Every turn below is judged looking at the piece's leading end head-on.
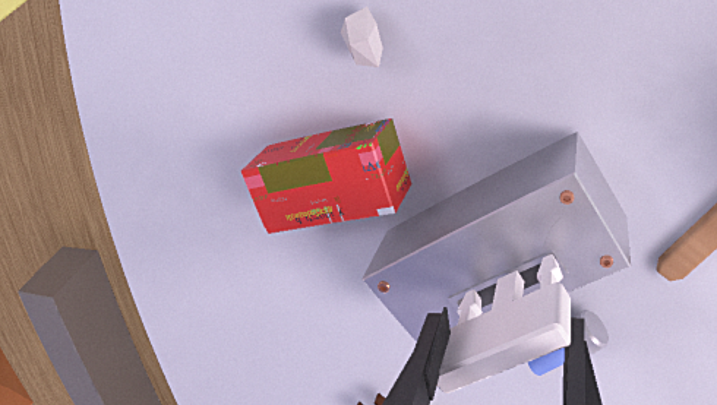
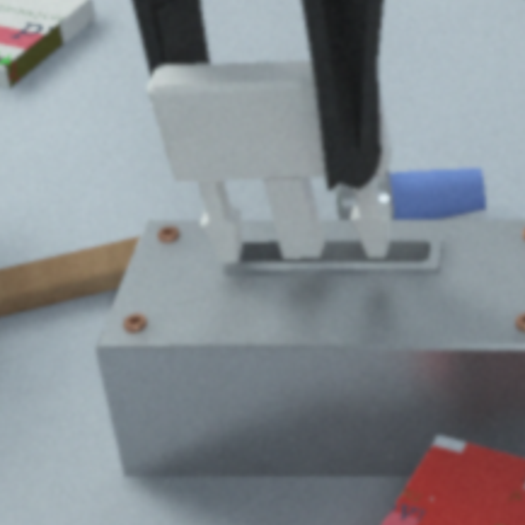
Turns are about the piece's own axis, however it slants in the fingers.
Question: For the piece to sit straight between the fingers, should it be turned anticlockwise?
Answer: yes
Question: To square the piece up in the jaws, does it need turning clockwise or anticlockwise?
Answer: anticlockwise
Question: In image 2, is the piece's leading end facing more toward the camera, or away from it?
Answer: away
